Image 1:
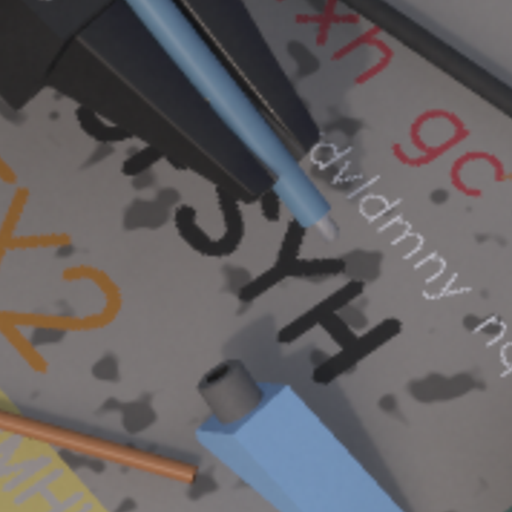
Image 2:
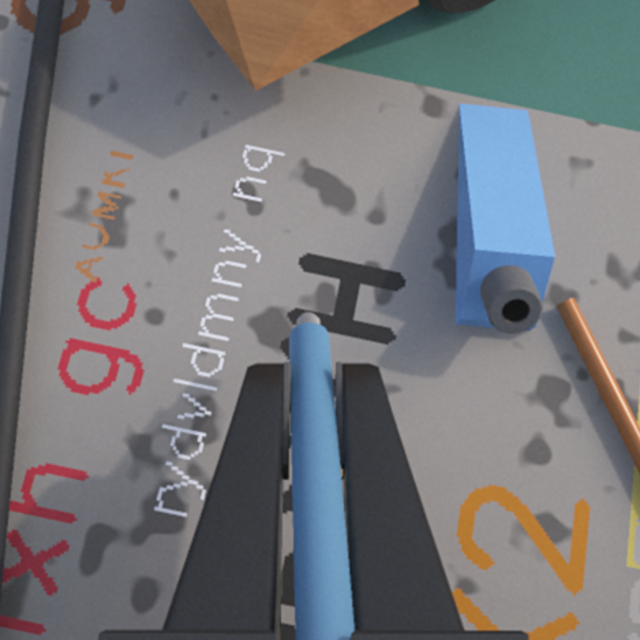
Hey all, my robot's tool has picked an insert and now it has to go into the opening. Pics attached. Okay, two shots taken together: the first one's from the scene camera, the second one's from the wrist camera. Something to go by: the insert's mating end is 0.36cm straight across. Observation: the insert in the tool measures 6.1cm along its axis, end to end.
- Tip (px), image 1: [333, 238]
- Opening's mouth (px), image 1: [218, 373]
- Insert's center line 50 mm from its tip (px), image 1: [157, 11]
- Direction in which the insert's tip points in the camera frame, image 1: [0.57, 0.77, 0.30]
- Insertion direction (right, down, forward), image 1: [0.50, 0.80, 0.34]
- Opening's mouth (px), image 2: [515, 311]
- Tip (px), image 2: [308, 319]
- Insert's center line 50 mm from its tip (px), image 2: [322, 592]
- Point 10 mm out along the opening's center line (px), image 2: [529, 346]
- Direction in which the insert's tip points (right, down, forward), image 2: [-0.03, -0.55, 0.83]
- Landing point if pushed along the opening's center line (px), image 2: [308, 308]
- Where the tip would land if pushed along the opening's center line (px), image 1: [343, 253]
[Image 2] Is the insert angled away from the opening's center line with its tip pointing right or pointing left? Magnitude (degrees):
Left, 1.1°
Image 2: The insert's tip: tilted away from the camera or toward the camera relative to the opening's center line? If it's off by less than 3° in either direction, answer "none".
Toward
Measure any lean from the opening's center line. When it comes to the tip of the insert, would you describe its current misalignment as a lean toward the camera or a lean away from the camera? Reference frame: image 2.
Toward
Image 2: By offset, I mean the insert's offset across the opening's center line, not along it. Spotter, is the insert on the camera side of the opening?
Yes
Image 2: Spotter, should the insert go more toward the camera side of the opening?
No
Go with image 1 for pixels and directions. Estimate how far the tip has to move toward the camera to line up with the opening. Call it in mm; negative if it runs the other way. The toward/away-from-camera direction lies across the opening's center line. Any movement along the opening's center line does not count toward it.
14.9
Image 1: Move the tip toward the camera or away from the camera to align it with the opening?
Toward
